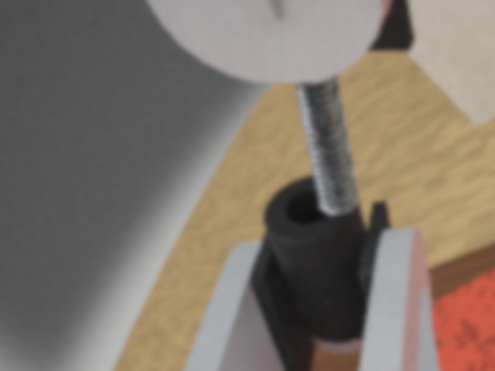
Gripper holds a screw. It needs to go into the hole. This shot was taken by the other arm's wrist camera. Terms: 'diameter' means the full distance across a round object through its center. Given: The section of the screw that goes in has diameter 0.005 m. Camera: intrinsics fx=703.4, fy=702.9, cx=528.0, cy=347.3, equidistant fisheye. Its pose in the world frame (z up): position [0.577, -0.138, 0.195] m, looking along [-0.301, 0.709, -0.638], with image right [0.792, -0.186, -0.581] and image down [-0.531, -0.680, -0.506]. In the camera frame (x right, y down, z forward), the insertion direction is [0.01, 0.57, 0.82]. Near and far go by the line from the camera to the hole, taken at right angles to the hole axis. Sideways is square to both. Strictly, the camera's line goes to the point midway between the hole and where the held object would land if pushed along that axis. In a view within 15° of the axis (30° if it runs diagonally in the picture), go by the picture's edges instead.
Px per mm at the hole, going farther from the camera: 5.1
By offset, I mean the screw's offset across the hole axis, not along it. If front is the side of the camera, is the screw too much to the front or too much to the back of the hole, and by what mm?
Too much to the front, 2.3 mm.
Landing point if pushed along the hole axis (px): (341, 207)
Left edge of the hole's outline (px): (285, 213)
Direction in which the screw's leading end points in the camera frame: [0.00, 0.67, 0.74]
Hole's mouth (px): (309, 204)
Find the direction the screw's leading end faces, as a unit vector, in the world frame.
[-0.58, 0.07, -0.81]
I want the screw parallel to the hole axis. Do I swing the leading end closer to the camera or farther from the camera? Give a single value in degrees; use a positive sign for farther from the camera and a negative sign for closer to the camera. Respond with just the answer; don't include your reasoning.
7
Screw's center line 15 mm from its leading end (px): (319, 96)
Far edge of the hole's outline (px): (304, 189)
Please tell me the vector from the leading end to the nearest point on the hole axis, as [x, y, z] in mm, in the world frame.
[-3.3, 1.5, 2.6]
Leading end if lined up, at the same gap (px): (308, 201)
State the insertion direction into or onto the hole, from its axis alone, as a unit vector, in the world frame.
[-0.54, 0.19, -0.82]
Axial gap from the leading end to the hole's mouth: 0.6 mm
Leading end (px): (340, 203)
